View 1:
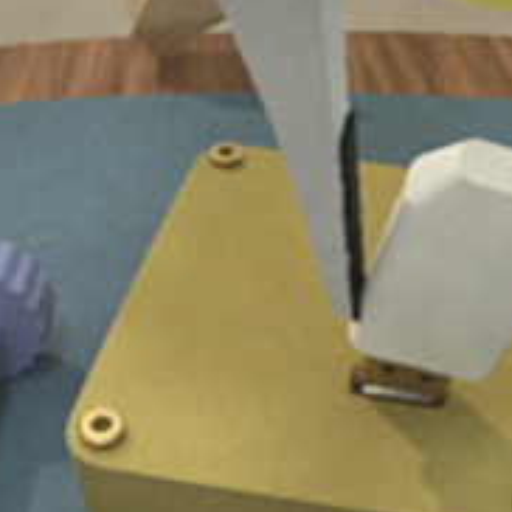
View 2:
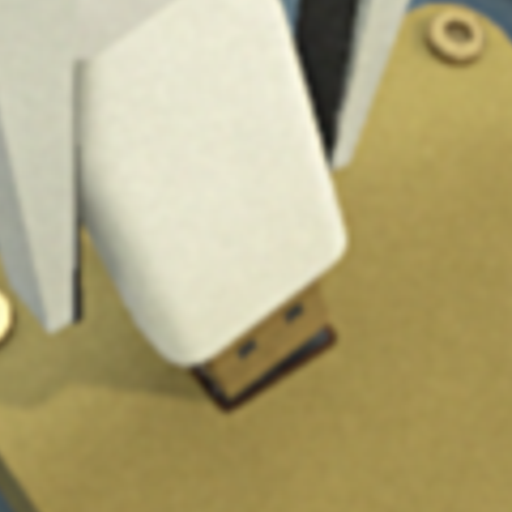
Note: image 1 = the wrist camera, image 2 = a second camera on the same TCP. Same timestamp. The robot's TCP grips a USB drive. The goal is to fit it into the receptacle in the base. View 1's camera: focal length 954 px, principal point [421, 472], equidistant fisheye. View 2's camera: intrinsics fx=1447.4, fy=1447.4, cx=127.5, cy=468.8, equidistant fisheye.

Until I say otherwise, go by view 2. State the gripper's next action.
Tilt the USB drive's tail end 19° to the right and 2° toward the viewer, pivoting on its tip. Then guide it straight in.
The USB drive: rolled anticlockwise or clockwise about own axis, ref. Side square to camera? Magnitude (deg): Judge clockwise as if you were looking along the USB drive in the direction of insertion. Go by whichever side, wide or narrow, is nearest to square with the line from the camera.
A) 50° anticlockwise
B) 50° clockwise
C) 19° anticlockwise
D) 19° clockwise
C
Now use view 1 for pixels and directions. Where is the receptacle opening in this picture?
[398, 385]
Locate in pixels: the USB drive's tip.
[399, 377]
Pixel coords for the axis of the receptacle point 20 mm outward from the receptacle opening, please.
[416, 277]
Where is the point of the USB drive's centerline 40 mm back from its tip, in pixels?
[490, 215]
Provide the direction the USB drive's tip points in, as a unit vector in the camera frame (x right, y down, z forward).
[-0.26, 0.34, 0.91]
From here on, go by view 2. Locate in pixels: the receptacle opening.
[264, 352]
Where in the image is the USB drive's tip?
[267, 345]
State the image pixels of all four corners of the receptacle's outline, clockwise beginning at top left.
[195, 366], [301, 299], [331, 338], [226, 406]
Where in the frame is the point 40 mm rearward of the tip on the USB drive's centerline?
[156, 69]
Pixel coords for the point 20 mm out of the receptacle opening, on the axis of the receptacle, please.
[294, 261]
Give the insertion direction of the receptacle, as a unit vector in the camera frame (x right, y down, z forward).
[-0.03, 0.29, 0.96]
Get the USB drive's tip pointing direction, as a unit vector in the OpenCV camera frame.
[0.27, 0.41, 0.87]
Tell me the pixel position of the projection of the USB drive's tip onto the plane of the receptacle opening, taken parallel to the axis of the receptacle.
[264, 352]
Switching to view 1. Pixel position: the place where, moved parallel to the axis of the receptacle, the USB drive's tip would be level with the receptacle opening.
[398, 385]
